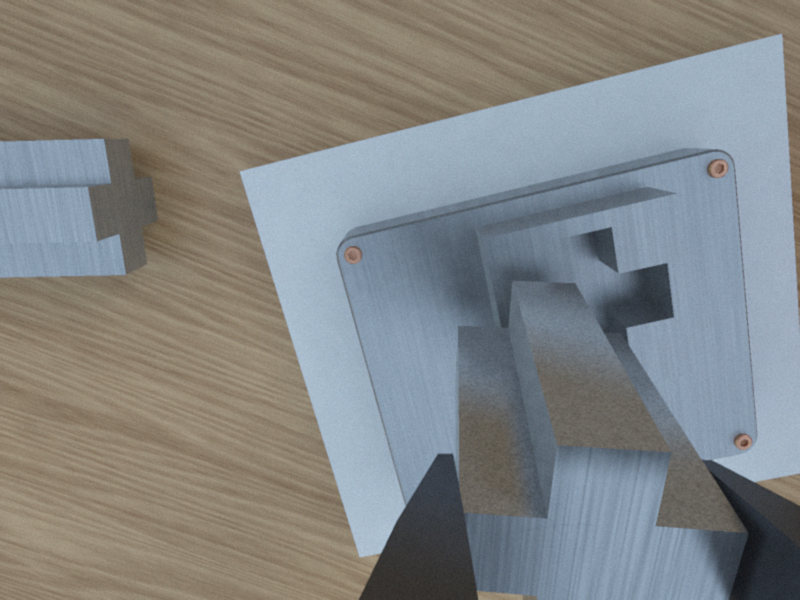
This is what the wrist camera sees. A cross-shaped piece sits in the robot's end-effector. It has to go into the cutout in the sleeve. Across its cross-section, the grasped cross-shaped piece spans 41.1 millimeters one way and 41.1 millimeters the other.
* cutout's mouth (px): (593, 307)
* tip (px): (535, 356)
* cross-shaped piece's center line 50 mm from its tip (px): (571, 482)
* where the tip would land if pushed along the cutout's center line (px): (528, 343)
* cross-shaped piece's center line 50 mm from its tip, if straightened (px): (594, 460)

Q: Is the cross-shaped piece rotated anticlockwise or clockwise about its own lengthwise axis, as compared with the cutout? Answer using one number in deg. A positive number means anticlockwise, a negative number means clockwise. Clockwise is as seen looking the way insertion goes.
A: -15

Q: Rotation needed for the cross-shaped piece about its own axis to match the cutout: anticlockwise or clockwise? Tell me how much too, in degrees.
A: anticlockwise, 15 degrees

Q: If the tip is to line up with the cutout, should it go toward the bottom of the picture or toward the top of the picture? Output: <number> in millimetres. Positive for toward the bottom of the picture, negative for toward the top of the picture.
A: -10

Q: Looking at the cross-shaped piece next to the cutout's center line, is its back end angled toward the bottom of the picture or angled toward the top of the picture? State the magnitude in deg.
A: down, 6 degrees

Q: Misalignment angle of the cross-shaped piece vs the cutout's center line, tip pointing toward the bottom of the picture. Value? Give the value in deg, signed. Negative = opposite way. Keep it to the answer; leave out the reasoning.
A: -6

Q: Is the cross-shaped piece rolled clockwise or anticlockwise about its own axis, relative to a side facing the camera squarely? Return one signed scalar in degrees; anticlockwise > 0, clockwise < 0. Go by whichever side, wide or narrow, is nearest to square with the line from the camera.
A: -19

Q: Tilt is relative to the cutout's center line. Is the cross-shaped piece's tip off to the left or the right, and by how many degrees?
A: The right, 4°

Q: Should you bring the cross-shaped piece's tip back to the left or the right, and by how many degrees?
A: The left, 4°
